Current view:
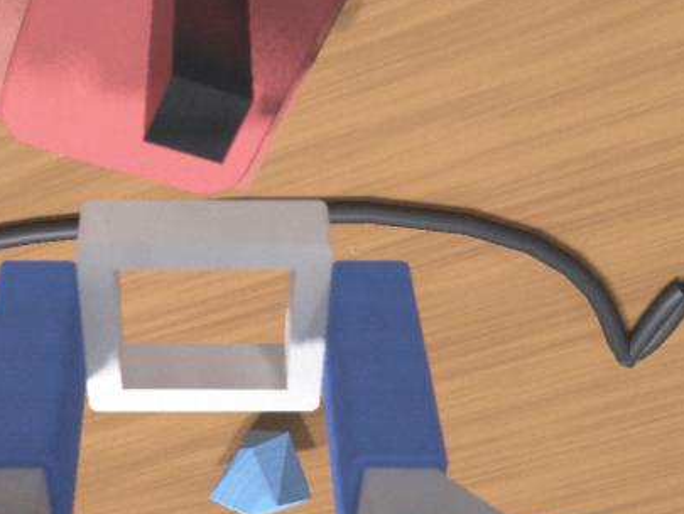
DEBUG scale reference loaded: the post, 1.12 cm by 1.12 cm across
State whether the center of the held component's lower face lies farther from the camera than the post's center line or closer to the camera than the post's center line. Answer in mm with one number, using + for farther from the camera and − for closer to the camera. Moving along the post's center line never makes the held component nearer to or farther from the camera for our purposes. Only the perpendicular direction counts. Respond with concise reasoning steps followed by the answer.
Leading end at x=204, y=286, post at x=197, y=121
Gap along the axis ≈ 8.7 mm
Pushed straight on, it lands at x=204, y=242
Its miss has a component of 120.5 px farther from the camera
Scale that way ≈ 5.71 px/mm
Offset = 120.5 / 5.71 = 21.1 mm
Answer: 21.1
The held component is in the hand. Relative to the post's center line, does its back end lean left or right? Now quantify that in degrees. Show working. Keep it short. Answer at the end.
Leading end at x=204, y=286
10 mm back along its center line: x=204, y=342
If it were straight, that would be at x=204, y=342
The difference has a component of 0.0 px right
At about 7.87 px/mm, that's 0.0 / 7.87 = 0.0 mm
Its back end leans asin(0.0 / 10) = 0° that way
Answer: 0°
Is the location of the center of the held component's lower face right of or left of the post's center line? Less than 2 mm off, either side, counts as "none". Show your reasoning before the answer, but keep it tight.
Leading end at x=204, y=286, post at x=197, y=121
Gap along the axis ≈ 8.7 mm
Pushed straight on, it lands at x=204, y=242
Its miss has a component of 6.9 px right
Scale that way ≈ 7.46 px/mm
Offset = 6.9 / 7.46 = 0.9 mm
Answer: none
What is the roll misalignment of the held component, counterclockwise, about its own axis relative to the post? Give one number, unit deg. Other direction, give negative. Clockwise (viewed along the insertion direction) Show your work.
Across its leading end, its midline runs from x=88, y=286 to x=320, y=286
Matched to the post, that would run from x=93, y=256 to x=310, y=314
So it's rolled about 21° counterclockwise
Answer: 21
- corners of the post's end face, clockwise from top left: x=171, y=75, x=254, y=100, x=222, y=164, x=142, y=141
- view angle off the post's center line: 37°
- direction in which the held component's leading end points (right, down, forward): [0.00, -0.62, 0.78]
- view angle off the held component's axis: 45°
